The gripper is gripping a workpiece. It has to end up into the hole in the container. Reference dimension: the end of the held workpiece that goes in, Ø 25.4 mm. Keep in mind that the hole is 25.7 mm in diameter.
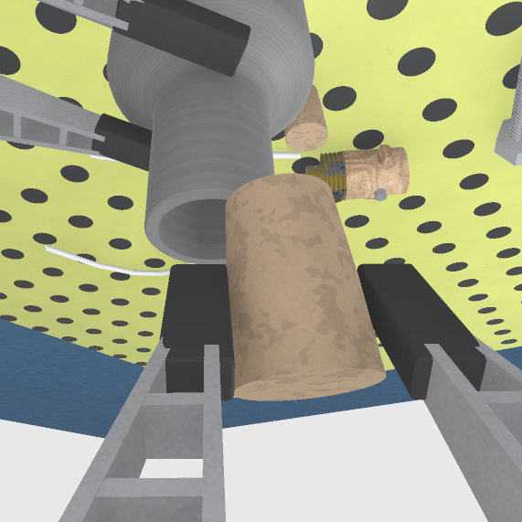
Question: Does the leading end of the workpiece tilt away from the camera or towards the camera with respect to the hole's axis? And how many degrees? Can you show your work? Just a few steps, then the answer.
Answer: If it were straight, the workpiece would be seen about 53° from end-on
It's seen about 60° from end-on
Its back end leans 60 - 53 = 7° away from the camera, so its leading end points towards the camera
Final answer: 7° towards

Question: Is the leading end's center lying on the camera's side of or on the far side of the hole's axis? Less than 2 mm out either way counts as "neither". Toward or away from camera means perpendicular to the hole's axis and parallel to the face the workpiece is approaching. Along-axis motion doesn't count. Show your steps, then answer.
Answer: Leading end at (278, 203), hole at (212, 232)
Gap along the axis ≈ 1.6 mm
Pushed straight in, it lands at (277, 197)
Its miss has a component of 30.7 px towards the camera
Scale that way ≈ 2.58 px/mm
Offset = 30.7 / 2.58 = 11.9 mm
Final answer: Camera's side

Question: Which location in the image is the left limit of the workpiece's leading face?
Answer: (225, 209)

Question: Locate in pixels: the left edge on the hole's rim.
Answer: (158, 234)

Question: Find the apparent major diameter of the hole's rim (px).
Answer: 109

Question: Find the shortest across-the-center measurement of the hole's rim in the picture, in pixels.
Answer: 60

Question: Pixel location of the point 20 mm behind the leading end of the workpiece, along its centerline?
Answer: (292, 291)

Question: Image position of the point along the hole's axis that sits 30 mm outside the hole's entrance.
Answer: (213, 355)

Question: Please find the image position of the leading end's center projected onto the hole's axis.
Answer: (212, 237)
